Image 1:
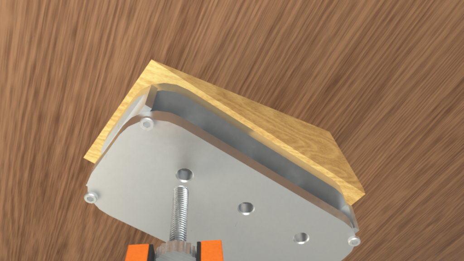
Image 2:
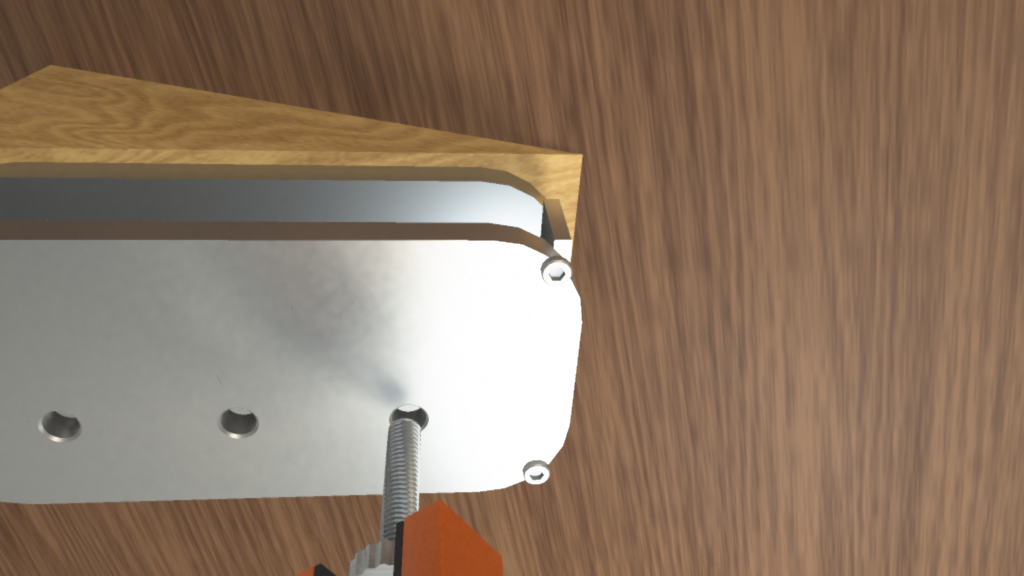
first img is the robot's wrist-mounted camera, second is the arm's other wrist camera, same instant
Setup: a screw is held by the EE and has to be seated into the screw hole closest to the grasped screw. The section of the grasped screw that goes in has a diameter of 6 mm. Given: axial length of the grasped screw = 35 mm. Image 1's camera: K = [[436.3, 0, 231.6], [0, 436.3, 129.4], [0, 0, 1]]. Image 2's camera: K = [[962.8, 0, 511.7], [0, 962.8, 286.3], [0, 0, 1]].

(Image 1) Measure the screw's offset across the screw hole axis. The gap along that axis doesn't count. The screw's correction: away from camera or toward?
Toward the camera.

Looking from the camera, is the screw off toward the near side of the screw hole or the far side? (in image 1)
Far side

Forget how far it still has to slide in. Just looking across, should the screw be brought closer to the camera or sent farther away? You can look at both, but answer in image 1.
closer

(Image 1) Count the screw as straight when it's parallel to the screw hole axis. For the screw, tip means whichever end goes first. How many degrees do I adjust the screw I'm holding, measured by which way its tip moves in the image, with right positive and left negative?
3°
